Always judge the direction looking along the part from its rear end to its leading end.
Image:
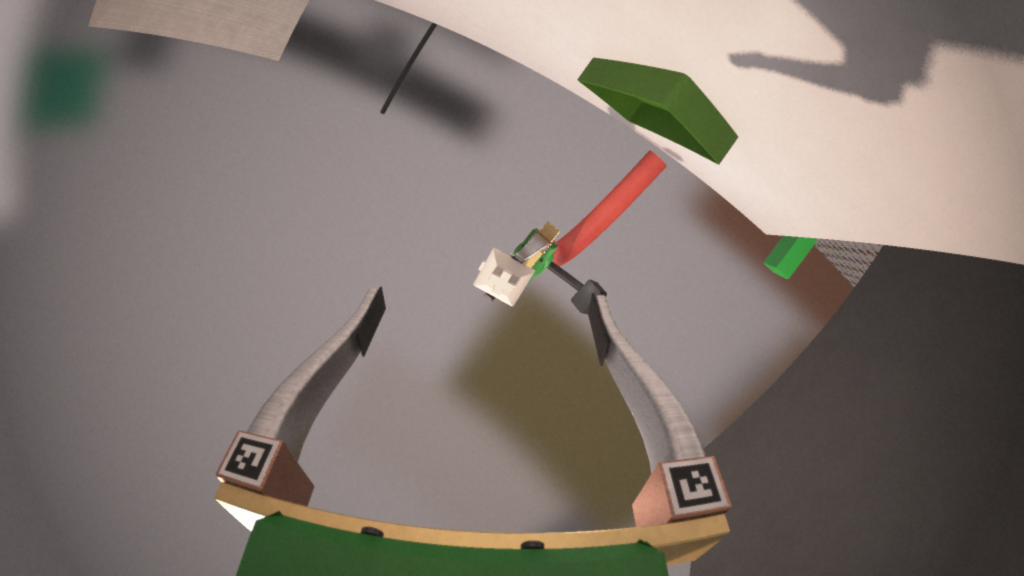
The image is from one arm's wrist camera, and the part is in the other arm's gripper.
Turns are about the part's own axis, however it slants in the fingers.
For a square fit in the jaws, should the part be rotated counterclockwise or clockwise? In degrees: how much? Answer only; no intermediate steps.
Counterclockwise, 7.0°
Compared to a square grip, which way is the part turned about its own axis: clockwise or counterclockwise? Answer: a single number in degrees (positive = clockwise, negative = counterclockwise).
7.0
